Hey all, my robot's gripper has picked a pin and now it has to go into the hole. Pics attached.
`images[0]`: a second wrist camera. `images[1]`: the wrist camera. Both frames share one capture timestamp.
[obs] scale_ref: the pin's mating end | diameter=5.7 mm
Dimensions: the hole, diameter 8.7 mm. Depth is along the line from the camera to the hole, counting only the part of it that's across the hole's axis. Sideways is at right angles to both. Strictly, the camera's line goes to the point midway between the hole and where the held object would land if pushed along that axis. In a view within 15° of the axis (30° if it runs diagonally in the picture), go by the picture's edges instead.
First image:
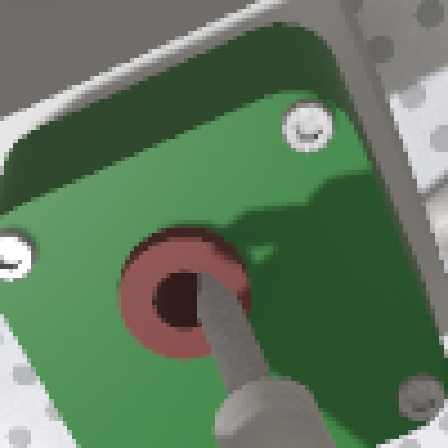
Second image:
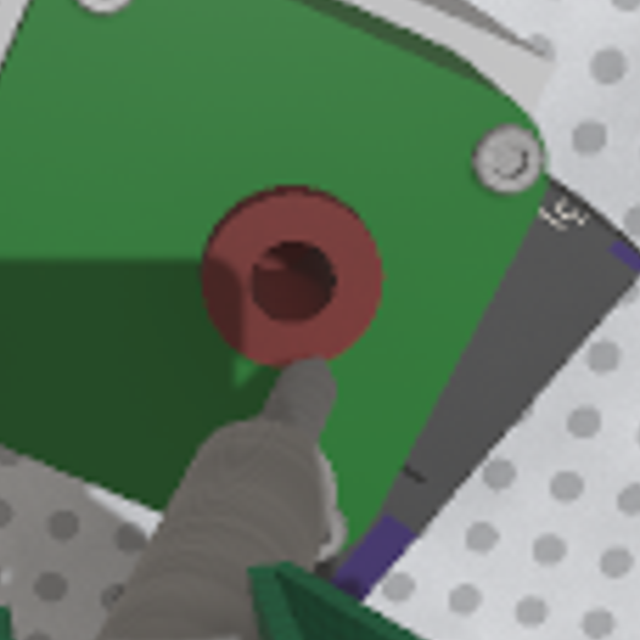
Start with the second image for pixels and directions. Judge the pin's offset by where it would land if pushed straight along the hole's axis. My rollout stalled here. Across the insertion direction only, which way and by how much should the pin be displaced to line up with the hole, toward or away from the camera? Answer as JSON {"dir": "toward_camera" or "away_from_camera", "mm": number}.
{"dir": "toward_camera", "mm": 7}

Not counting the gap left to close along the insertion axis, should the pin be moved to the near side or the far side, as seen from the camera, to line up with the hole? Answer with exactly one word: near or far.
near
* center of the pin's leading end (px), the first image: [203, 273]
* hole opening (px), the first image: [184, 300]
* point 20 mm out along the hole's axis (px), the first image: [185, 368]
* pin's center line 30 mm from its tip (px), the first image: [259, 407]
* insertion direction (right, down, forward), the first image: [0.00, -0.56, 0.83]
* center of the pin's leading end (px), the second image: [319, 359]
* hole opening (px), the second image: [292, 282]
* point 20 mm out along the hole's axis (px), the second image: [312, 340]
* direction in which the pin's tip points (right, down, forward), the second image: [0.29, -0.31, 0.91]
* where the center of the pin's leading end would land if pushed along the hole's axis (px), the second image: [314, 344]
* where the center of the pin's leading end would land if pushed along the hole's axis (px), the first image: [203, 257]

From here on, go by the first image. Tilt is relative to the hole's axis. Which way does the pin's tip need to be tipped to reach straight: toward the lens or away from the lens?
Away from the lens, by 8°.

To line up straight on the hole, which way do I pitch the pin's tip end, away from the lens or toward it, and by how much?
Away from the lens, 8°
